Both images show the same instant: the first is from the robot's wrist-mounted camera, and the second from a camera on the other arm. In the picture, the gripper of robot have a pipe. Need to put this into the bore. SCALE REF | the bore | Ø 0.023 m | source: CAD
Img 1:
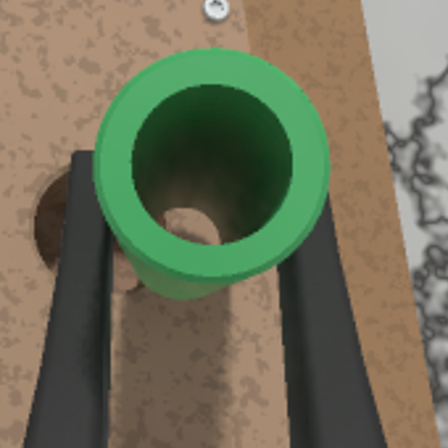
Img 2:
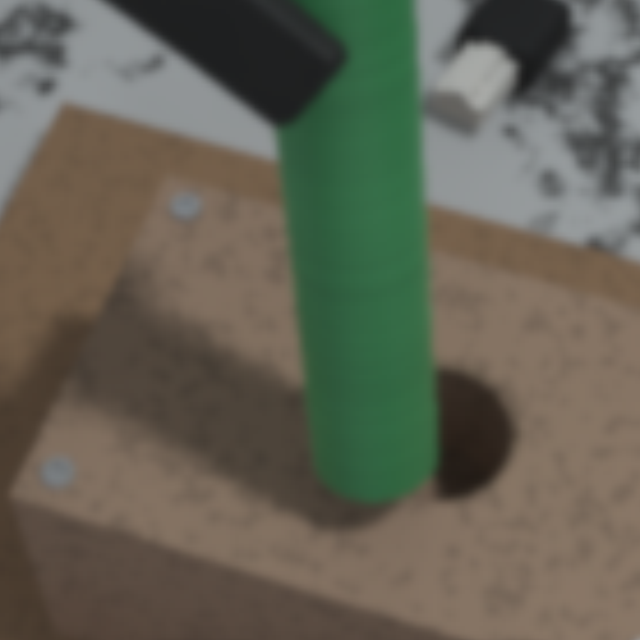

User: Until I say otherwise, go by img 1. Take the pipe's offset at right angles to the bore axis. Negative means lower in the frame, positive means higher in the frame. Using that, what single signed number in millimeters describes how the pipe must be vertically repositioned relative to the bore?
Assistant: +4 mm
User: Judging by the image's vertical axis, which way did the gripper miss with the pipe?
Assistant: Down
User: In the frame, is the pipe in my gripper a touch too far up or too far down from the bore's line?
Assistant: down
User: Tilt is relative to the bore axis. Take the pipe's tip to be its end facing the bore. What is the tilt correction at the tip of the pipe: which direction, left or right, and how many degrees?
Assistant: Left, 11°
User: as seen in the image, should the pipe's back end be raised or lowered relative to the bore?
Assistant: it should be raised.
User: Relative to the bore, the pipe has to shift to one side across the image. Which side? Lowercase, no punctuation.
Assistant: left
